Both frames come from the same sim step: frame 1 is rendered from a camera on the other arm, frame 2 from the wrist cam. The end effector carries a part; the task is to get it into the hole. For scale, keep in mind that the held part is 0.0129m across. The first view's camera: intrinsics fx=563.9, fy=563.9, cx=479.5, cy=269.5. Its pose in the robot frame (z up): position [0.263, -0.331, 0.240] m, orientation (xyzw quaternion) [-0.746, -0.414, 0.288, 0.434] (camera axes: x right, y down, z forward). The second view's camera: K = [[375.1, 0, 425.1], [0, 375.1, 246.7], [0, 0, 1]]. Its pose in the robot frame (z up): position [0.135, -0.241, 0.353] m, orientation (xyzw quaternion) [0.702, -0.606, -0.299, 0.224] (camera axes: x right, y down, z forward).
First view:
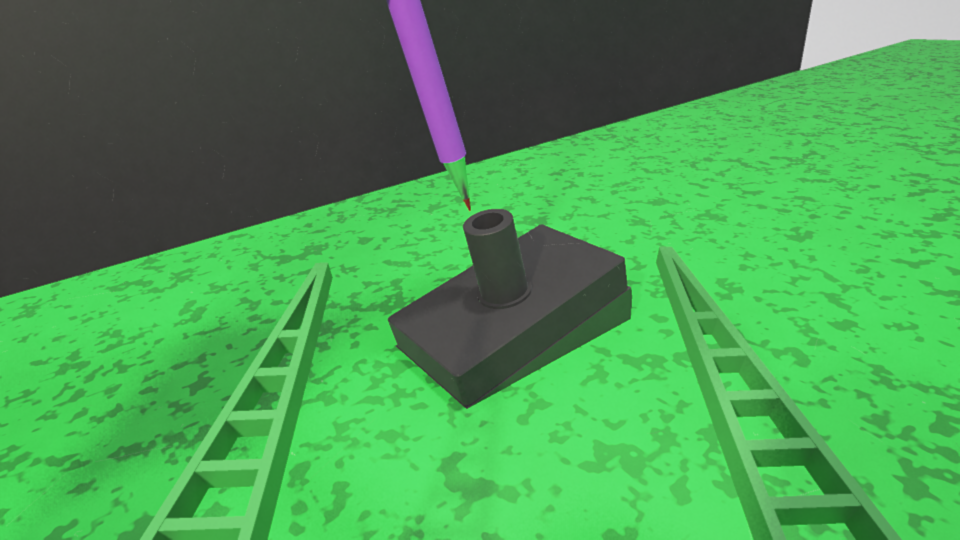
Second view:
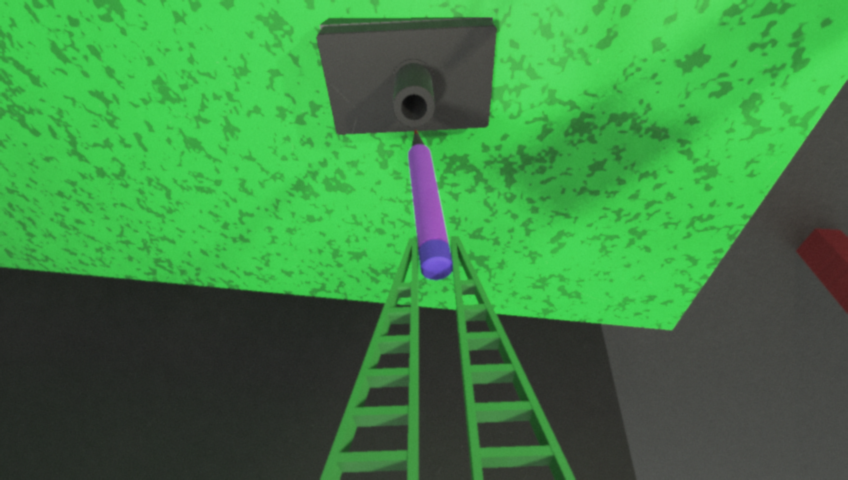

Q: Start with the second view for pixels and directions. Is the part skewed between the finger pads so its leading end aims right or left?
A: Left
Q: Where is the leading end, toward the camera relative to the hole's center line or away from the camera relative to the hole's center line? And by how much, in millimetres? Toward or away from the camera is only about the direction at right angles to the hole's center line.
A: 14 mm away
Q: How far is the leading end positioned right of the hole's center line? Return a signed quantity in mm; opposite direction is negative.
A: 0
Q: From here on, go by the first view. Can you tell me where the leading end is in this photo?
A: [470, 210]
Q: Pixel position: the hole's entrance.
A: [487, 220]
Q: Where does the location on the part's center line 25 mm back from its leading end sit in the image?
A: [455, 166]
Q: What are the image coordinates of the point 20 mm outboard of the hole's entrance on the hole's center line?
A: [478, 184]
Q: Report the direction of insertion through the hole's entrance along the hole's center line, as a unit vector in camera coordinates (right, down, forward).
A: [0.22, 0.81, 0.54]
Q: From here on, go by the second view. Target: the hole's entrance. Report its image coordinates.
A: [414, 107]
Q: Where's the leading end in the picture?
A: [415, 130]
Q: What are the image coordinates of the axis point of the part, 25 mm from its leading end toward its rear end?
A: [418, 150]
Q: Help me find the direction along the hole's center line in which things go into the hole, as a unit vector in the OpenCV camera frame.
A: [-0.04, -0.68, 0.73]
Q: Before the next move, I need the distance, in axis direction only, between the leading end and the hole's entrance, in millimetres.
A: 2
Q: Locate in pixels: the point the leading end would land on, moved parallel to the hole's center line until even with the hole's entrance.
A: [415, 129]
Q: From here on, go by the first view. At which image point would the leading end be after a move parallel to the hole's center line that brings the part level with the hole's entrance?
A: [470, 213]
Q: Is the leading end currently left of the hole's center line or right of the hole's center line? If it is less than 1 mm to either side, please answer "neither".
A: Left
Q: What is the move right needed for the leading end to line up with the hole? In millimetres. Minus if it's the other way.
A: 7
